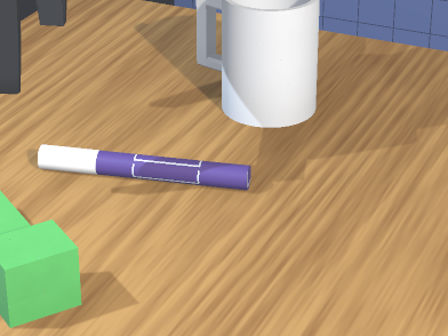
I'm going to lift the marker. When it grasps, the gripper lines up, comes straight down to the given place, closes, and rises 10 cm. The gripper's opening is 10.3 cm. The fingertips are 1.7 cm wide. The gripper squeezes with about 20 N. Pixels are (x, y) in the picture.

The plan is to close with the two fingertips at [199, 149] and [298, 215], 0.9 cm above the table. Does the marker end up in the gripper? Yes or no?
No
